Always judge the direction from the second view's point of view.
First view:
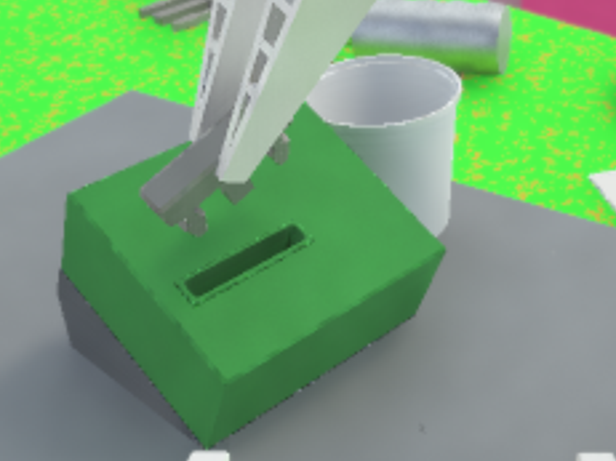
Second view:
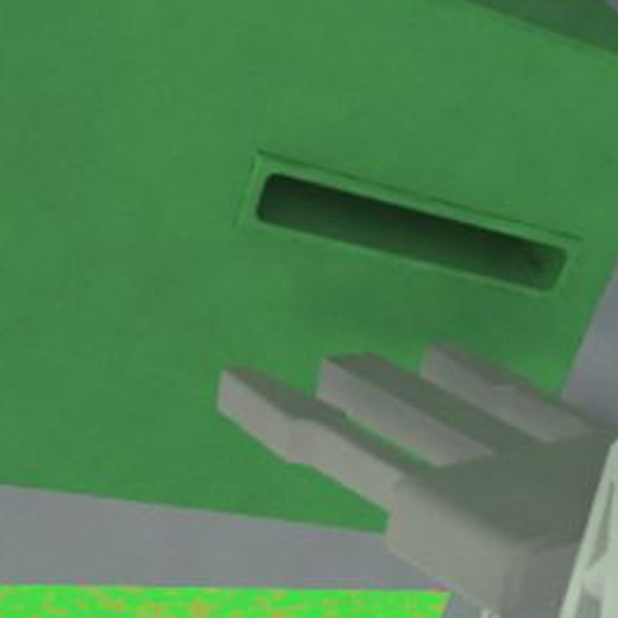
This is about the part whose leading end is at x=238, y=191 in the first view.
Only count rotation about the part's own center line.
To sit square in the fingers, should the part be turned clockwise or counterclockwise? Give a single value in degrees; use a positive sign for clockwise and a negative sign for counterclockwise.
8
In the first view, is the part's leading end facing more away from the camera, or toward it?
away
